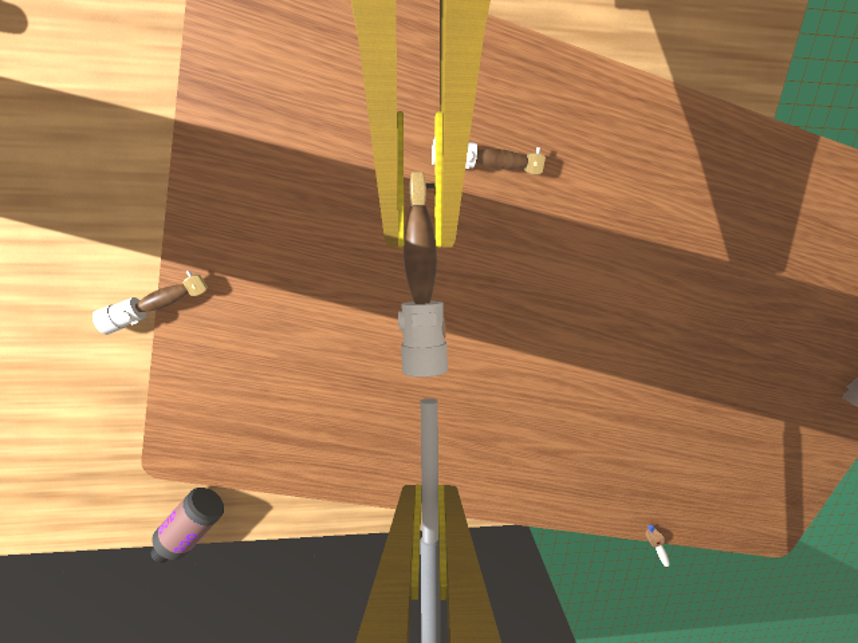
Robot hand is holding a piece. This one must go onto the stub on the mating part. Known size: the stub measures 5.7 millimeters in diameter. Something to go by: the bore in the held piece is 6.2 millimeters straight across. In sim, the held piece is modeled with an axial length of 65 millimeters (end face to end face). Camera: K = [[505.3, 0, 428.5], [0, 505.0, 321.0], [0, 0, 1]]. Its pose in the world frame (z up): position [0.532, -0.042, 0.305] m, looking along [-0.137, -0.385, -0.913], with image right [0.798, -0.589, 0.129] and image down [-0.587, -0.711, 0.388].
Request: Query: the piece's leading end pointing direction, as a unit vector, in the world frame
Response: [-0.57, -0.78, 0.26]
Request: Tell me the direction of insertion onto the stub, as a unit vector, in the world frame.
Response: [-0.60, -0.77, 0.21]
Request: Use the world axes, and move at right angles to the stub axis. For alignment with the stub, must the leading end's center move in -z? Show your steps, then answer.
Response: Move right ≈ 1.3 mm, along [0.80, -0.58, 0.12]
Move away from the camera ≈ -7.6 mm, along [-0.03, -0.24, -0.97]
z: 1.3 × 0.12 + -7.6 × -0.97 = 7.5 mm
=> No
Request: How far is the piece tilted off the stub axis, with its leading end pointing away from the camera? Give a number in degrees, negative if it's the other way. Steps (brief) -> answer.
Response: If it were straight, the piece would be seen about 74° from end-on
It's seen about 76° from end-on
Its back end leans 76 - 74 = 2° away from the camera, so its leading end points towards the camera
=> -2
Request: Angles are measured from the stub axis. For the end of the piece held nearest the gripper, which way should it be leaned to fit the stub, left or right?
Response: right
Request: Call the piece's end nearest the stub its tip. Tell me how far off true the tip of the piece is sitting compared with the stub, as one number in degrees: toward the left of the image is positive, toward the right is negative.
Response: -2°
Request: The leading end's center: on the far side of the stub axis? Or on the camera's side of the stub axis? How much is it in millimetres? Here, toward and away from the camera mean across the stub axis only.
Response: 7.6 mm to the far side
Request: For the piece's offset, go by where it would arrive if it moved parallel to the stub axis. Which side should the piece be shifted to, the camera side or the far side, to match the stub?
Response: The camera side, 7.6 mm.
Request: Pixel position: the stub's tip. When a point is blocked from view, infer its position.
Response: (429,401)
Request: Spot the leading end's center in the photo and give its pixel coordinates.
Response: (425,371)
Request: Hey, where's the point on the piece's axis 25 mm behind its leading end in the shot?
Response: (422,298)
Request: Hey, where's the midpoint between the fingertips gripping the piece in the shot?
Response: (419,246)
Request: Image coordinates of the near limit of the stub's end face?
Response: (429,404)
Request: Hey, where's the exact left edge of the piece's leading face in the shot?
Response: (402,372)
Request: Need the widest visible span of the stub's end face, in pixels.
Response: 17
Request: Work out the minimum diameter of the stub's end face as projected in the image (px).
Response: 6
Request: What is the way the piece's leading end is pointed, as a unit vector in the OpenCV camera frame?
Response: [0.04, 0.99, 0.14]
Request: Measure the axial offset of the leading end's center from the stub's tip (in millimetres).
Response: 7.8
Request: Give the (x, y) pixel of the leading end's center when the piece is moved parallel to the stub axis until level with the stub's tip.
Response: (425,393)
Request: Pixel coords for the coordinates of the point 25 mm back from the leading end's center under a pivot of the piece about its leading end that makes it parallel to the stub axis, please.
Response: (424,298)
